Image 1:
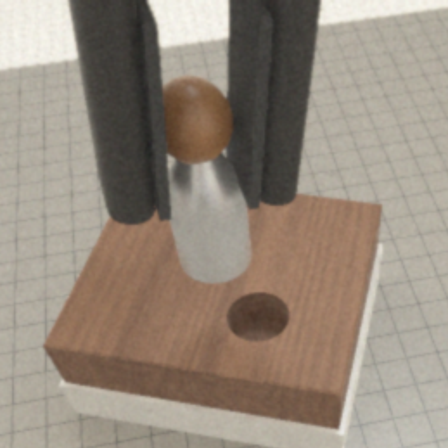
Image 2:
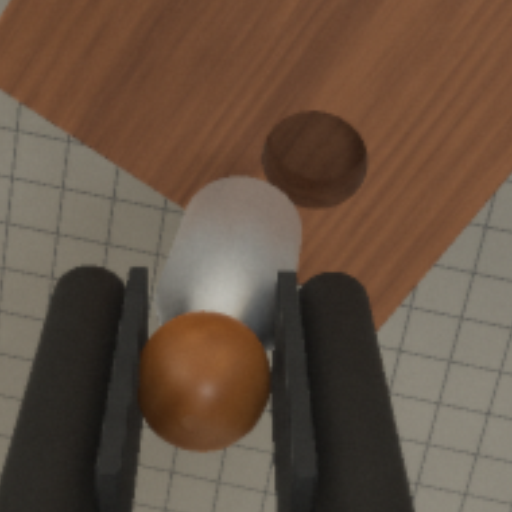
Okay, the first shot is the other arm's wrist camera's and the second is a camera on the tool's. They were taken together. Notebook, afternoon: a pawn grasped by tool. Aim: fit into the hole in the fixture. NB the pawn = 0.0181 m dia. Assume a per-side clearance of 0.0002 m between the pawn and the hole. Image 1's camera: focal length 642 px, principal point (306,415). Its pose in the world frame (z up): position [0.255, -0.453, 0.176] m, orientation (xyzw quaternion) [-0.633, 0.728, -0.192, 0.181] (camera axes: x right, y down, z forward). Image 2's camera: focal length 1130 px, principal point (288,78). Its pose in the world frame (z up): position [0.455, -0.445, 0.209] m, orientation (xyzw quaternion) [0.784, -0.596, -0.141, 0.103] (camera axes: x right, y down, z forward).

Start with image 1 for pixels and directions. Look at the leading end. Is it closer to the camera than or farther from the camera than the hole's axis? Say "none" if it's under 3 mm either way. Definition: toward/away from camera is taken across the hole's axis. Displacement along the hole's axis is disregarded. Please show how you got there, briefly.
Image 1: leading end at (216,257), hole at (258,316)
Image 2: leading end at (242,229), hole at (314,160)
Let g be the gap along the axis, d the offset away from image 1's camera, and s the offset to the right in image 1
s ≈ -8.6 mm
In image 1 it looks 15.9 mm out along the axis: 0.64 g + 0.77 d + 0.03 s = 15.9
In image 2 it looks 12.2 mm out along the axis: 0.41 g - 0.91 d + 0.04 s = 12.2
Solving: g = 27.1 mm, d = -1.6 mm
=> none
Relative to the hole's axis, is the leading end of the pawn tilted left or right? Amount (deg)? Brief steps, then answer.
Leading end at (216,257)
30 mm back along its center line: (198,156)
If it were straight, that would be at (196,155)
The difference has a component of 2.2 px right
At about 4.74 px/mm, that's 2.2 / 4.74 = 0.5 mm
Its back end leans asin(0.5 / 30) = 1° that way, so its leading end points left
=> 1° left
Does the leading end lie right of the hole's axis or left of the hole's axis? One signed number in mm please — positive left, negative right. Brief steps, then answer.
Leading end at (216,257), hole at (258,316)
Gap along the axis ≈ 27.2 mm
Pushed straight in, it lands at (229,325)
Its miss has a component of 29.8 px left
Scale that way ≈ 3.46 px/mm
Offset = 29.8 / 3.46 = 8.6 mm
=> 8.6
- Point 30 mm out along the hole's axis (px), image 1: (248,239)
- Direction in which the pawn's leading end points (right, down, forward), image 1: [0.00, 0.50, 0.86]
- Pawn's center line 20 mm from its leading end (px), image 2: (224,299)
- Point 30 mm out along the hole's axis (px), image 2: (299,241)
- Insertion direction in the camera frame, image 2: [0.10, -0.33, 0.94]
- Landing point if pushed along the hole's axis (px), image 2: (264,157)
